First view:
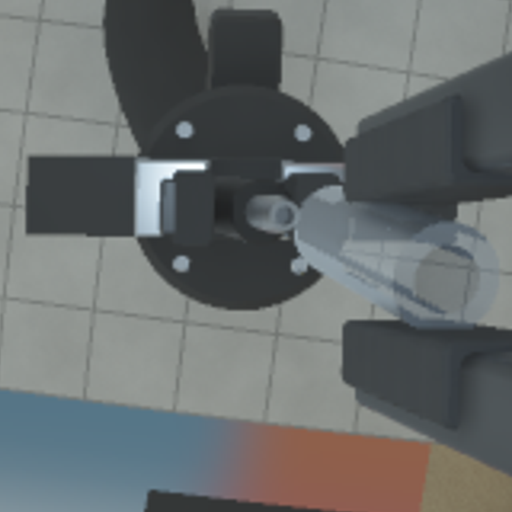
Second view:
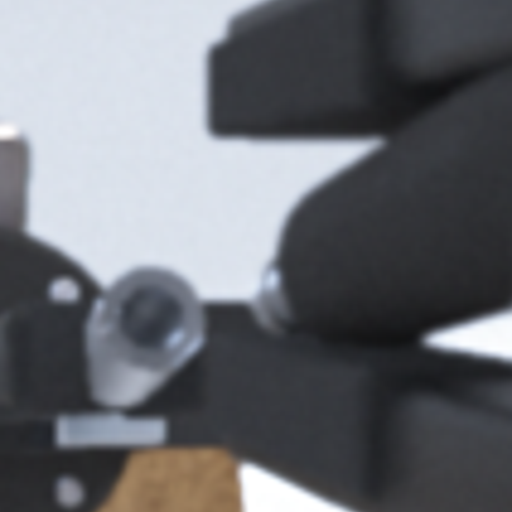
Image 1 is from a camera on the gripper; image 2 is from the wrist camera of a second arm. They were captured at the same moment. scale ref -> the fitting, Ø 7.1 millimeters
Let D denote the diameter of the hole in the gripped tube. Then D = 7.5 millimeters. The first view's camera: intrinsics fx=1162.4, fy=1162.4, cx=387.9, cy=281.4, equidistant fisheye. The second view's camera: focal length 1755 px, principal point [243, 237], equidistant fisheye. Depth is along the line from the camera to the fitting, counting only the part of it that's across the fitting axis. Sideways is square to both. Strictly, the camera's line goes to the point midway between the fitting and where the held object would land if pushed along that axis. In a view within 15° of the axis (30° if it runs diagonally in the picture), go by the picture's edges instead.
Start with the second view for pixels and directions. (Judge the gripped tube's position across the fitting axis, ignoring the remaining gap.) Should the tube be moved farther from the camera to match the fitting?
No
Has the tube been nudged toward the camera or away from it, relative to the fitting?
Away from it
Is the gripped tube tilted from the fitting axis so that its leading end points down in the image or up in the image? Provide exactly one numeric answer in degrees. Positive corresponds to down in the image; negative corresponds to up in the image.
-4
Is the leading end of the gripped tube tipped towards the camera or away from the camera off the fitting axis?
towards
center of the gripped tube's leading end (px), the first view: [336, 229]
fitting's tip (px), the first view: [284, 215]
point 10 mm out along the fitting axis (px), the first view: [297, 217]
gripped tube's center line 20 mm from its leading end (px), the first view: [384, 251]
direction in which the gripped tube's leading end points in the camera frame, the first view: [-0.33, -0.17, 0.93]
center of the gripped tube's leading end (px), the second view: [152, 317]
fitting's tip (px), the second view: [283, 299]
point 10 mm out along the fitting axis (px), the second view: [252, 313]
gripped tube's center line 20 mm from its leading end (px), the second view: [133, 341]
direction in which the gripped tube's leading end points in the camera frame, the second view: [0.17, -0.19, -0.97]
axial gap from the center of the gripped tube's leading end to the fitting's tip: 54 mm
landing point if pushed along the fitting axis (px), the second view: [281, 244]
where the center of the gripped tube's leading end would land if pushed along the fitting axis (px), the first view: [259, 215]
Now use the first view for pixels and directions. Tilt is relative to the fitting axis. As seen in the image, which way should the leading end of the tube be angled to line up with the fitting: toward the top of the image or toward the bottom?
bottom
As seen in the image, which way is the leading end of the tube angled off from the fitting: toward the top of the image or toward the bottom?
top
